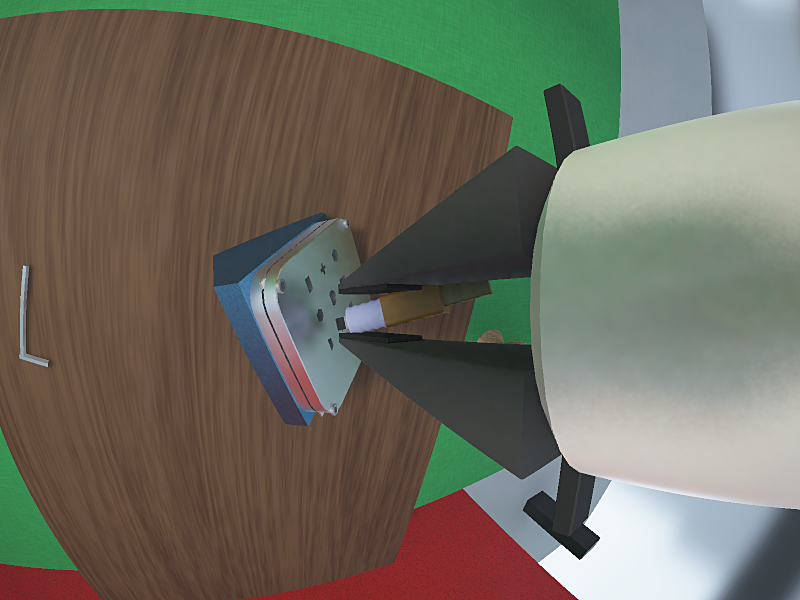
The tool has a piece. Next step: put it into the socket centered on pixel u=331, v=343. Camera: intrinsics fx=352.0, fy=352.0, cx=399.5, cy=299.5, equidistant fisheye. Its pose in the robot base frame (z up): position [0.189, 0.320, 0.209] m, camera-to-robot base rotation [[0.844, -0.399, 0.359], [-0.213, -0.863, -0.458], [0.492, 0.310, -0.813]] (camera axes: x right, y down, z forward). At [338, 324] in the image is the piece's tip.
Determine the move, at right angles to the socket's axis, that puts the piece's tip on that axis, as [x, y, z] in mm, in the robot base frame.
[-2.9, -7.7, 3.1]

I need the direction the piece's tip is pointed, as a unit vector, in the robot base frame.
[-0.73, -0.20, -0.66]

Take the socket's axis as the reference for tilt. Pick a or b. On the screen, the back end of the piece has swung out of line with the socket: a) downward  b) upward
b

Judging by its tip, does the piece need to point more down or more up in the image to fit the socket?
up

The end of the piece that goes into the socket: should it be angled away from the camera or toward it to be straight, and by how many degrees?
Toward the camera, 6°

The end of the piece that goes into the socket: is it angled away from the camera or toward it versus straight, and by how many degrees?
Away from the camera, 6°

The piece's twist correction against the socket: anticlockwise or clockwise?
The twist correction is anticlockwise.

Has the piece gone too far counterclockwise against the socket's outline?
No

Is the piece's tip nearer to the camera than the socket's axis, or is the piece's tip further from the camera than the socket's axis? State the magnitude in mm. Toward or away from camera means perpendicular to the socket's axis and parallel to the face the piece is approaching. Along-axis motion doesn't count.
nearer, 0.7 mm

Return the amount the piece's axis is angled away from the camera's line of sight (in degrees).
58 degrees

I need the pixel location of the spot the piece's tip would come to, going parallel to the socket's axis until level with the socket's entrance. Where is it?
[329, 325]

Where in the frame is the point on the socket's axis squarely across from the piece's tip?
[339, 343]

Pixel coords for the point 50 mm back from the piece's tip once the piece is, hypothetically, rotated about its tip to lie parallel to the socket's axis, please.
[442, 317]
